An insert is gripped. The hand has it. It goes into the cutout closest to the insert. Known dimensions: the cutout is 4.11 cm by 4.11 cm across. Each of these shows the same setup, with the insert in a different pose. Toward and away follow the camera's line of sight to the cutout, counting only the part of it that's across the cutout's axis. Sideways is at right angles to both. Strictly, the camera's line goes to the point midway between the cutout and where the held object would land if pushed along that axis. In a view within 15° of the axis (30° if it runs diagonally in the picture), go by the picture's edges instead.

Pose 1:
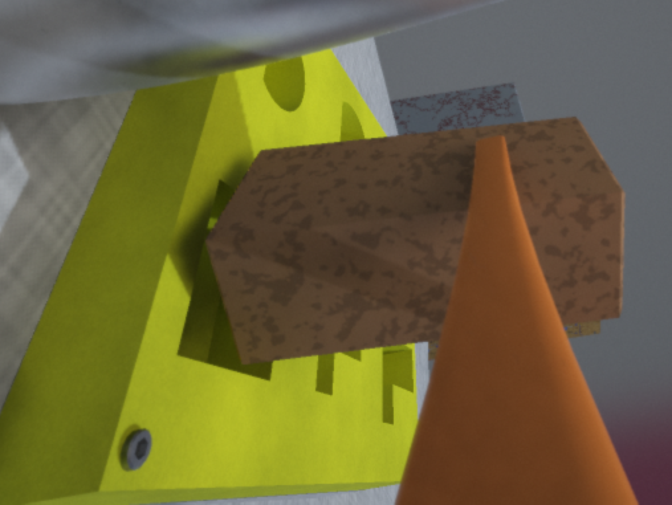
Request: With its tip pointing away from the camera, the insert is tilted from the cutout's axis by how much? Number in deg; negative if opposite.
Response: -9

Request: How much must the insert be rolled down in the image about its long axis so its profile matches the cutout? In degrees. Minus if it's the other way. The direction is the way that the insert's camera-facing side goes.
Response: 29
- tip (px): (248, 247)

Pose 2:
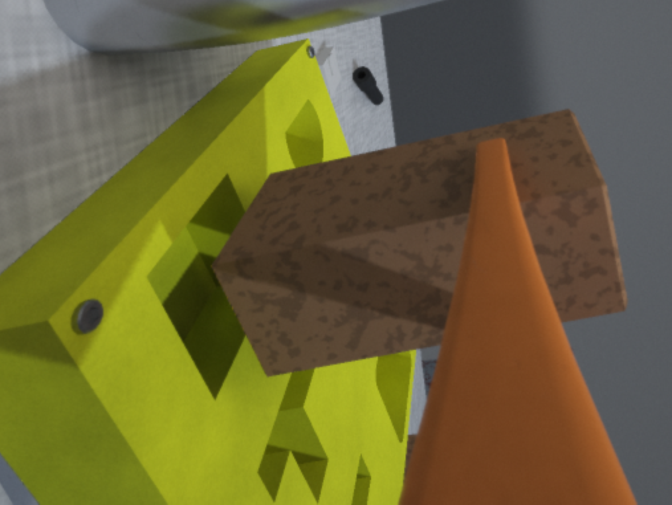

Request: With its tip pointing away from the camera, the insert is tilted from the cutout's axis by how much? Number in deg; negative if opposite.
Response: 0

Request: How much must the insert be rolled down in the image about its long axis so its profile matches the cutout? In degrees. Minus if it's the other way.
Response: 0
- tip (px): (264, 267)
